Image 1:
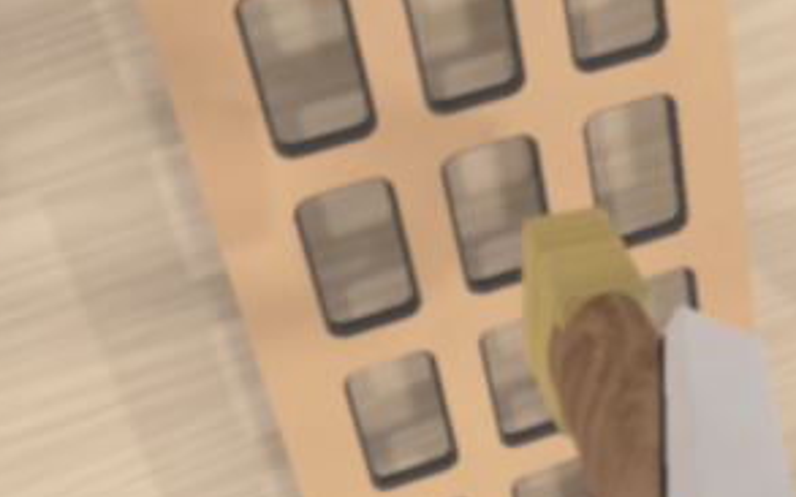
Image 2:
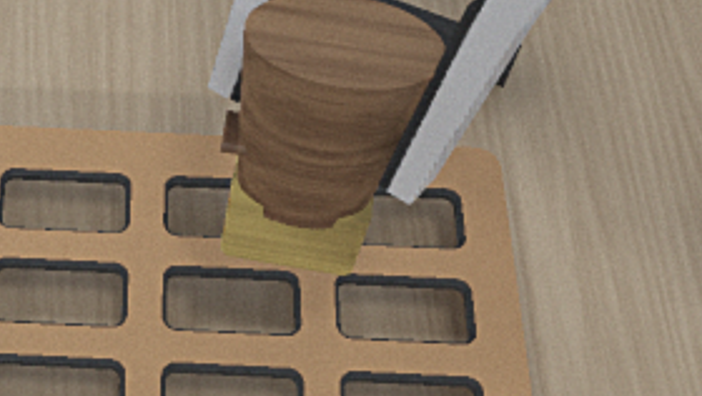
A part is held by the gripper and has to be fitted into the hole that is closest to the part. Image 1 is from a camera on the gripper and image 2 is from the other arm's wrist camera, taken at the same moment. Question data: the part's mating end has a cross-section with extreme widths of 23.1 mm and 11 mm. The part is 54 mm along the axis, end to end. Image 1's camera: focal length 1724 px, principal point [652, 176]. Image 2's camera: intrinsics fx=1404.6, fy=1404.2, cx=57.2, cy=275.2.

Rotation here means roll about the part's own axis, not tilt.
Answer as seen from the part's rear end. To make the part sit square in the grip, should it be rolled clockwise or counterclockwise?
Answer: Clockwise
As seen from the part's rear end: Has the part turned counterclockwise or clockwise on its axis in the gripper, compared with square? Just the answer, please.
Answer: Counterclockwise
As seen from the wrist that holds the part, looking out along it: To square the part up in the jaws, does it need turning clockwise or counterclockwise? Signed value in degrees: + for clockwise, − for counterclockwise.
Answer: 26
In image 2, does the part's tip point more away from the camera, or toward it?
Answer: Away
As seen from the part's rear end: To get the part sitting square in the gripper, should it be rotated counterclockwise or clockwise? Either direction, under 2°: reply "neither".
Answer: Clockwise
